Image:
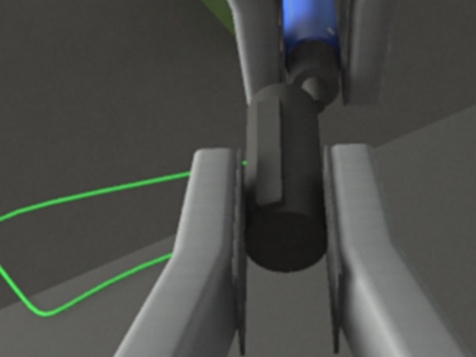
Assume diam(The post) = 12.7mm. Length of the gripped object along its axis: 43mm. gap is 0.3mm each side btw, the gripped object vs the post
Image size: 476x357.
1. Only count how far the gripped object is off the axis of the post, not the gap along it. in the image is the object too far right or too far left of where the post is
too far left
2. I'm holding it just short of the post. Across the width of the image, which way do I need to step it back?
To the right.
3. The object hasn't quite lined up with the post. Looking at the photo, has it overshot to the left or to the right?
It has overshot to the left.
